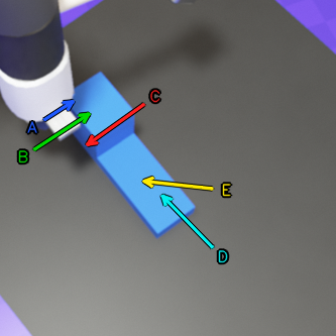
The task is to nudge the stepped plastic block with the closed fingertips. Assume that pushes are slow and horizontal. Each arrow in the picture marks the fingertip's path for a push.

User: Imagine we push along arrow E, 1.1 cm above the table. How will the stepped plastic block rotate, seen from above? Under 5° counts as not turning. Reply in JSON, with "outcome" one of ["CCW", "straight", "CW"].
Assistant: {"outcome": "CW"}
